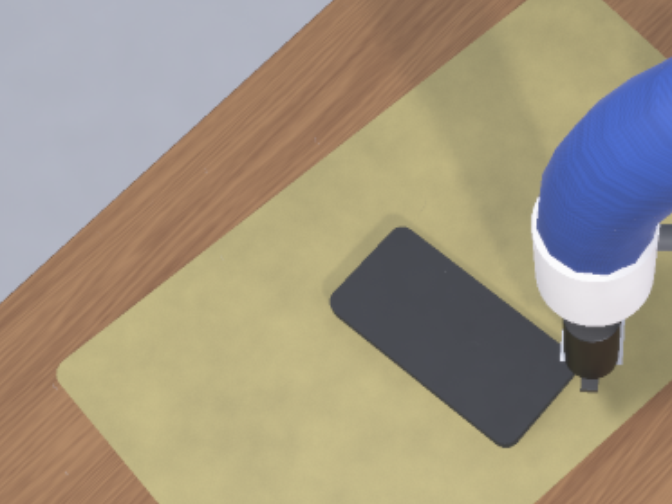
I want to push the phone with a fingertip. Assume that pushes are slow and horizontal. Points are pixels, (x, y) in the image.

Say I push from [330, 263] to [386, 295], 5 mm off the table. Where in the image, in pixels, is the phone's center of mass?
[452, 334]

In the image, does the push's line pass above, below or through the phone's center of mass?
Through it

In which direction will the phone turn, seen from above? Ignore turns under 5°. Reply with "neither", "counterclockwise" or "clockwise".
neither
